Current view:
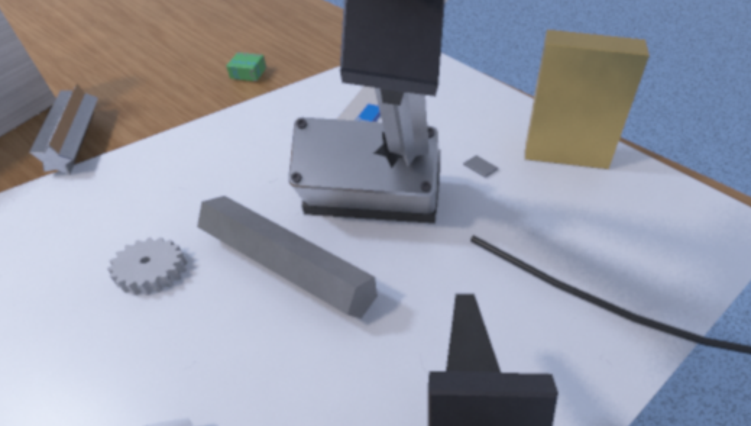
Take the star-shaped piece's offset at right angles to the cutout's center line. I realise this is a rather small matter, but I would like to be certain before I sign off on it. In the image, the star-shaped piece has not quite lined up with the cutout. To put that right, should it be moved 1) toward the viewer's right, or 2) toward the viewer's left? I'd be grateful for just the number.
2
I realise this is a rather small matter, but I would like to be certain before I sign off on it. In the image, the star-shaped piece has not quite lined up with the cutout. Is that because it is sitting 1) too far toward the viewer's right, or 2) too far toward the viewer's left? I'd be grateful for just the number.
1
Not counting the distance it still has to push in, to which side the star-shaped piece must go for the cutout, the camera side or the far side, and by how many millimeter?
To the far side, 3 mm.
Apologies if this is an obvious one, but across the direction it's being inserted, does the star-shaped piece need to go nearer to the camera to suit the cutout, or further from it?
further
